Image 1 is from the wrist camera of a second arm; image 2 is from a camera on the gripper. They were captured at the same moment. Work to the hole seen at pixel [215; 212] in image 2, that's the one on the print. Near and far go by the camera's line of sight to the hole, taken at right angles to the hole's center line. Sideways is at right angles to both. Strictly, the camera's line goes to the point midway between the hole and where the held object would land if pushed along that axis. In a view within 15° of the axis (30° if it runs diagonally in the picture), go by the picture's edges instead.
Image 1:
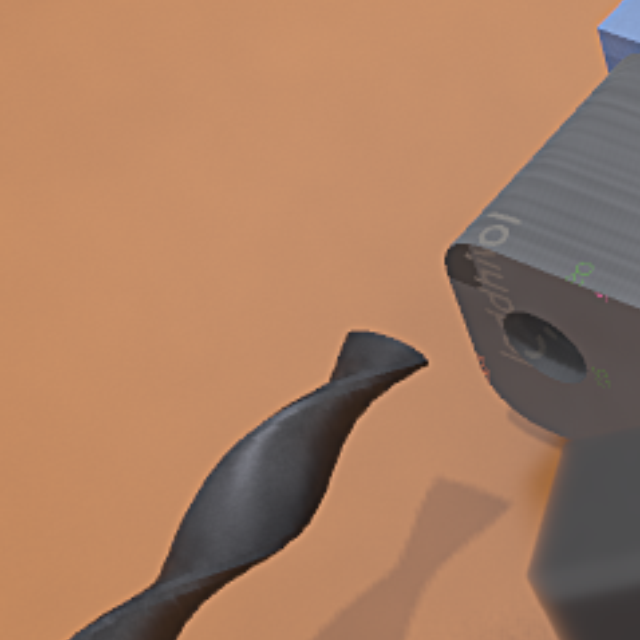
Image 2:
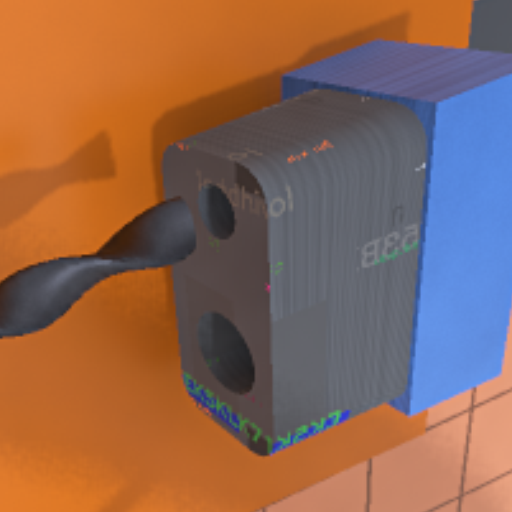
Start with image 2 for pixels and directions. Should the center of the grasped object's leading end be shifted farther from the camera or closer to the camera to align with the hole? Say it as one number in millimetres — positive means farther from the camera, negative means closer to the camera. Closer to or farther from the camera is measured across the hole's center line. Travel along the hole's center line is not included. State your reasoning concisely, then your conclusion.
Image 2: leading end at (186, 224), hole at (215, 212)
Image 1: leading end at (387, 349), hole at (545, 347)
Let g be the gap along the axis, d the offset away from image 2's camera, and s the offset downward in image 2
s ≈ 0.1 mm
In image 2 it looks 6.2 mm out along the axis: 0.86 g + 0.52 d = 6.2
In image 1 it looks -15.0 mm across the axis (right is positive): 0.9 d + 0.44 s = -15.0
Solving: g = 17.3 mm, d = -16.7 mm
=> 16.7
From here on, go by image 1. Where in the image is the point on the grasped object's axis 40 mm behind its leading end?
(178, 593)
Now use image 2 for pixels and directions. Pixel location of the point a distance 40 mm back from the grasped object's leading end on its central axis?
(18, 306)
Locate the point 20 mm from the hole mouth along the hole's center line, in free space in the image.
(140, 242)
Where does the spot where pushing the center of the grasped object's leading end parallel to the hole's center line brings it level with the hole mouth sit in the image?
(257, 196)
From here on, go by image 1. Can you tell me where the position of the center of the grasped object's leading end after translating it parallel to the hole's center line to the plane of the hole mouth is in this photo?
(471, 256)
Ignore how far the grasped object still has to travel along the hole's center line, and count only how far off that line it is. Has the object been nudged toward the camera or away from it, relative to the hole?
Toward it
